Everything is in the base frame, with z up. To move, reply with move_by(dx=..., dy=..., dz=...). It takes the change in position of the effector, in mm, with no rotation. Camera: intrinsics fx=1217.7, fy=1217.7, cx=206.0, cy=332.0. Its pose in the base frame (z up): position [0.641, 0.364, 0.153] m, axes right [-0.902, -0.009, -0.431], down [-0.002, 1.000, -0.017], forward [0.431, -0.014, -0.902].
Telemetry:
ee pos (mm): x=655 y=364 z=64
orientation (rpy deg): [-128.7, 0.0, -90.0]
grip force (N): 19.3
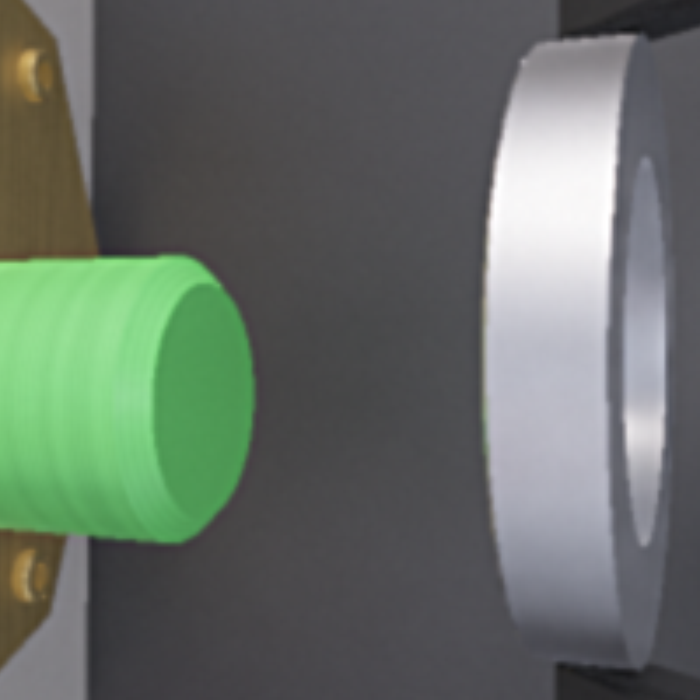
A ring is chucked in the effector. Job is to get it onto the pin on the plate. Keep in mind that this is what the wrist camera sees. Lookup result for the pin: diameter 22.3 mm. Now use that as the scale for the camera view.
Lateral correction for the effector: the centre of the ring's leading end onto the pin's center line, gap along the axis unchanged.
move_by(dx=0, dy=4, dz=2)
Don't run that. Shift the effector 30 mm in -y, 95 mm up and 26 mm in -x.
move_by(dx=-26, dy=-30, dz=95)
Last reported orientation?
[-128.7, 0.0, -90.0]
